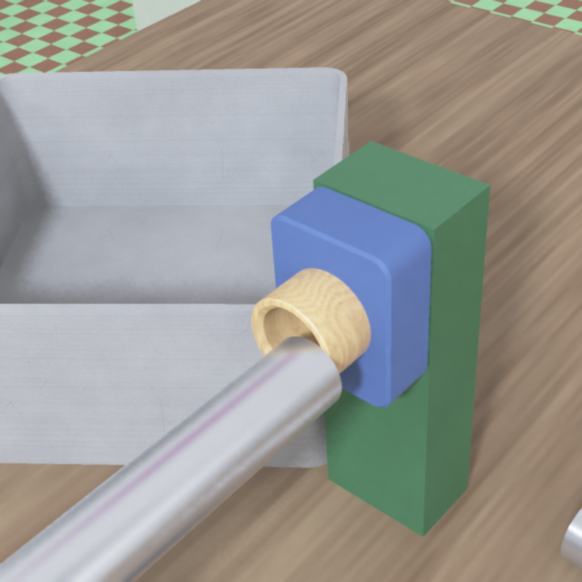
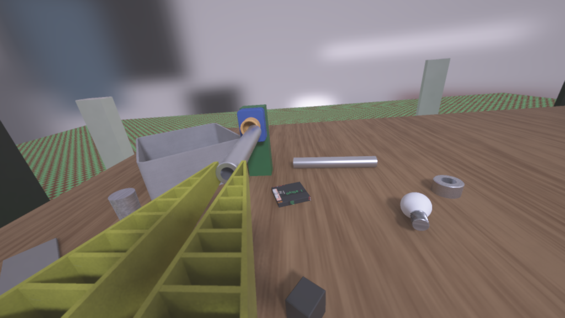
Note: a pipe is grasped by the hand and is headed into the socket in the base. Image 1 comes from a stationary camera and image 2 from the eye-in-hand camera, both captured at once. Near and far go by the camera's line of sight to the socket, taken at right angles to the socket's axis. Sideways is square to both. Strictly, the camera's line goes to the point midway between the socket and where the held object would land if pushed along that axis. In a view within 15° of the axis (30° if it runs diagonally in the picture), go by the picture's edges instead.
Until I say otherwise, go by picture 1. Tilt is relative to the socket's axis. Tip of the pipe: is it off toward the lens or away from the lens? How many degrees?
Away from the lens, 3°
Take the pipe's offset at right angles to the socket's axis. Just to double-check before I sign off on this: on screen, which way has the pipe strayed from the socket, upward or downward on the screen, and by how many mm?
Downward, 7.3 mm
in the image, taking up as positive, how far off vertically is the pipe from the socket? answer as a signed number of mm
-7.3 mm
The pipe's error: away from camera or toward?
Toward the camera.
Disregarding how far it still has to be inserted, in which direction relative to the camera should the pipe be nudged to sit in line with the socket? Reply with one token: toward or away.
away
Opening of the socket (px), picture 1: [289, 345]
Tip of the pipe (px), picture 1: [309, 371]
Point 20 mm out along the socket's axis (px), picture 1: [228, 394]
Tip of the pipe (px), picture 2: [254, 131]
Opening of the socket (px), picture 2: [249, 129]
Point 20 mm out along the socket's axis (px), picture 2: [246, 133]
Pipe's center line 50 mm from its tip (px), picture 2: [247, 142]
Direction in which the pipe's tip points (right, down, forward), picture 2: [0.03, -0.37, 0.93]
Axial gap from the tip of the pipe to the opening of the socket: 0.6 mm
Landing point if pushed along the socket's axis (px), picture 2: [254, 131]
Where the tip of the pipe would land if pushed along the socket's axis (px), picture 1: [311, 369]
